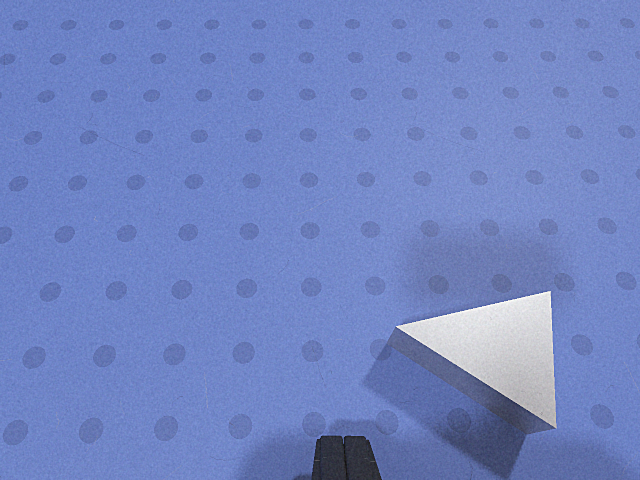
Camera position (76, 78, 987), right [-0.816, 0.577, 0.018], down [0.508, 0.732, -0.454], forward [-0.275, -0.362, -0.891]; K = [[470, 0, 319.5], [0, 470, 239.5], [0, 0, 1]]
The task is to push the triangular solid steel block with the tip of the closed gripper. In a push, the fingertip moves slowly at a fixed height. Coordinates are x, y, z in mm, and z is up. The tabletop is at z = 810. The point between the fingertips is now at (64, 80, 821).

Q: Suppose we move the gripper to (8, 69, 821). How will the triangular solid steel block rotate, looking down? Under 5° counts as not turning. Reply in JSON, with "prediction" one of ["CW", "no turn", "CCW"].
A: {"prediction": "CW"}
